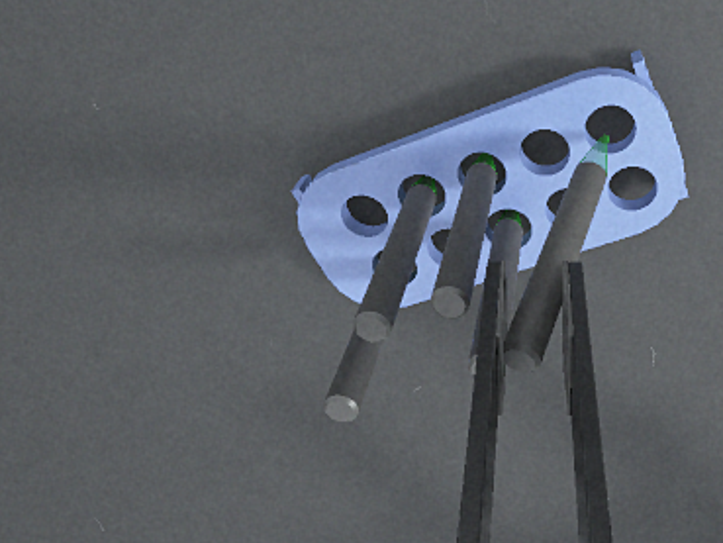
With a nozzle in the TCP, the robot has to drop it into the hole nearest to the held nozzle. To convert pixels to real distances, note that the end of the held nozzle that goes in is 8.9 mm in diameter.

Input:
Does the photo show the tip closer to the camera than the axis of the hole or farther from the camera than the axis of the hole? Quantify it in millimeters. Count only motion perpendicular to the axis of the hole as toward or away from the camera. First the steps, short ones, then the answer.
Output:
Tip at (604, 137), hole at (610, 129)
Gap along the axis ≈ 2.6 mm
Pushed straight in, it lands at (604, 133)
Its miss has a component of 3.0 px farther from the camera
Scale that way ≈ 3.22 px/mm
Offset = 3.0 / 3.22 = 0.9 mm
Answer: 0.9 mm farther
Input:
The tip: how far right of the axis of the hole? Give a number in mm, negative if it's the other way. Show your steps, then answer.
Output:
Tip at (604, 137), hole at (610, 129)
Gap along the axis ≈ 2.6 mm
Pushed straight in, it lands at (604, 133)
Its miss has a component of 5.8 px left
Scale that way ≈ 3.47 px/mm
Offset = 5.8 / 3.47 = 1.7 mm
Answer: -1.7
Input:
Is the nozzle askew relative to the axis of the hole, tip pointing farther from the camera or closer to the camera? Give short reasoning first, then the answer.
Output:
Tip at (604, 137)
50 mm back along its center line: (560, 252)
If it were straight, that would be at (610, 223)
The difference has a component of 29.8 px farther from the camera
At about 3.63 px/mm, that's 29.8 / 3.63 = 8.2 mm
Its rear end leans asin(8.2 / 50) = 9° that way, so its tip points closer to the camera
Answer: Closer
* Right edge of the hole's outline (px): (636, 127)
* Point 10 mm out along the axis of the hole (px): (611, 143)
